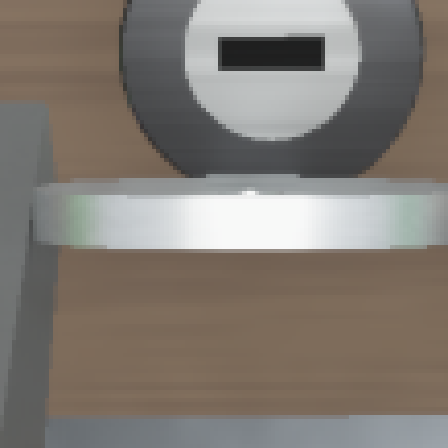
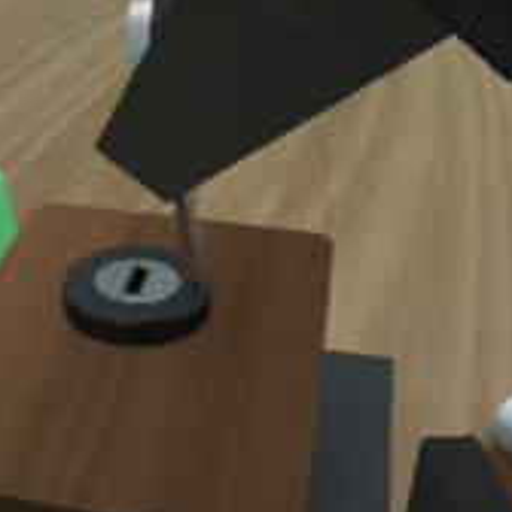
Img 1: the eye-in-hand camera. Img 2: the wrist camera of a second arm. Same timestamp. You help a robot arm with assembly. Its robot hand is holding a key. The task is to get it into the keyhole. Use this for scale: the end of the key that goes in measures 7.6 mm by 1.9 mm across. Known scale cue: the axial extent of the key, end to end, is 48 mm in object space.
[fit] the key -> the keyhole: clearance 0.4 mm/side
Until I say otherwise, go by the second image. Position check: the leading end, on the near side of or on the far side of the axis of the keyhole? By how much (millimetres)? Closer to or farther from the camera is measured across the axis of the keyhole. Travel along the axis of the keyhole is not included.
3 mm to the near side

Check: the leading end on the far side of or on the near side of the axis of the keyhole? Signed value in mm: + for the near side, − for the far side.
+3

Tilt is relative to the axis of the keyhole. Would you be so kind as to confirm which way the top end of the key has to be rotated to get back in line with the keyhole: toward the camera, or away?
Toward

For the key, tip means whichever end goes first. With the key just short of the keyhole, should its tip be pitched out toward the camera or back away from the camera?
Back away from the camera

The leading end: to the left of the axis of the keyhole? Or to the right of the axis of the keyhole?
Right

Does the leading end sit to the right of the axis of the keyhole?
Yes

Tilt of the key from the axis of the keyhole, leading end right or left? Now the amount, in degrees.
10° right

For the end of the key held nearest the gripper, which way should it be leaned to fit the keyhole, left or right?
right
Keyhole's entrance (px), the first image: (271, 53)
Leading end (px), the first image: (257, 185)
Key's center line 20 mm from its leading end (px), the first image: (254, 198)
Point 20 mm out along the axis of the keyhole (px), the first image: (270, 97)
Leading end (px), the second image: (198, 286)
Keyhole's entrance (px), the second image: (137, 280)
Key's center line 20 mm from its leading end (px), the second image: (181, 169)
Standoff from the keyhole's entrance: 1 mm
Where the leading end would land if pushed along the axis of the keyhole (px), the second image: (198, 292)
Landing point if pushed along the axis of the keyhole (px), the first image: (257, 182)

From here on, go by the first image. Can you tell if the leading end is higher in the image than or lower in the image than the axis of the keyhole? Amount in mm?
10 mm lower

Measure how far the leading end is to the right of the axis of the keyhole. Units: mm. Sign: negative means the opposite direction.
-1

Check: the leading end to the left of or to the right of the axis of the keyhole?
Left
